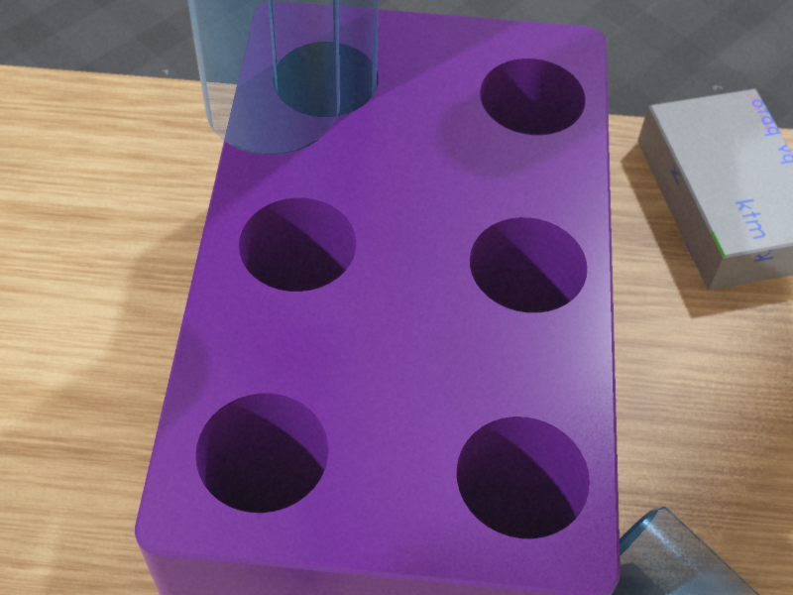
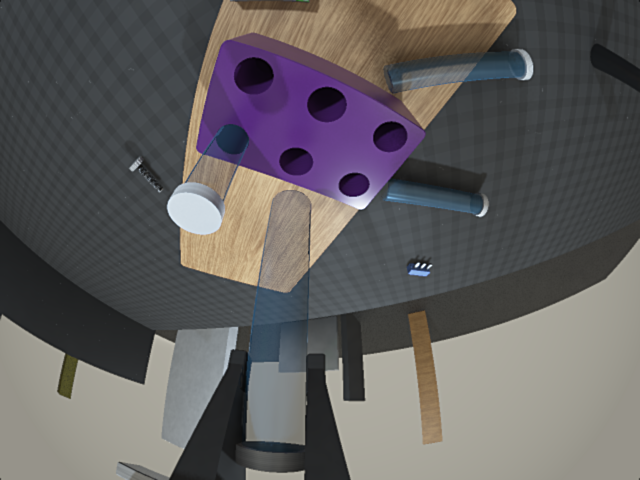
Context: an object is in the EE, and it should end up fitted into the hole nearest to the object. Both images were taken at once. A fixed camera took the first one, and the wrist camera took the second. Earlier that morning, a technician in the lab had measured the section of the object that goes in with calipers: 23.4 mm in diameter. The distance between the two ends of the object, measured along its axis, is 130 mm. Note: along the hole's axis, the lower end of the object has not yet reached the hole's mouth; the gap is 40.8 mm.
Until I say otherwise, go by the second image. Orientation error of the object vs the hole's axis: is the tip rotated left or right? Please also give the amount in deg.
0 deg
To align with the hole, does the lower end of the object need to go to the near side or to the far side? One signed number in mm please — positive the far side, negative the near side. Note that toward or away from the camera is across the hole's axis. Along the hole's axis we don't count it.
-2.7
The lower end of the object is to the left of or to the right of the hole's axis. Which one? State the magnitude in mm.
right, 0.6 mm
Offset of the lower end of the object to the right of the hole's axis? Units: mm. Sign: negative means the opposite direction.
0.6
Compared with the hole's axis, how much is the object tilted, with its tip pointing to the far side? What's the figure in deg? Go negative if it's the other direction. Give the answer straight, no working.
0
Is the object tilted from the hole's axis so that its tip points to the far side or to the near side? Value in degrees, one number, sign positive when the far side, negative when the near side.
0
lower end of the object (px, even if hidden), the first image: (273,107)
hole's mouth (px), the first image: (297,243)
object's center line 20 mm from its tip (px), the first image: (265,20)
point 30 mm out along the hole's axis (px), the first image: (290,144)
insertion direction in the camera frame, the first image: [-0.02, 0.56, 0.83]
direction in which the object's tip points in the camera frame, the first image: [-0.02, 0.56, 0.83]
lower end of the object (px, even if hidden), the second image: (291,204)
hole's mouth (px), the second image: (296,162)
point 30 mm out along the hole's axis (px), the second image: (292,188)
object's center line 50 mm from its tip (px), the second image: (283,278)
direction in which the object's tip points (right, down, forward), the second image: [0.00, -0.78, 0.63]
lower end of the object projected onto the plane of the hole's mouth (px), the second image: (296,165)
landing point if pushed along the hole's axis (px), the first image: (284,247)
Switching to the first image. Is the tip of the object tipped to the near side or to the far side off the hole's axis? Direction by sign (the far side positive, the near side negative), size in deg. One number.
0
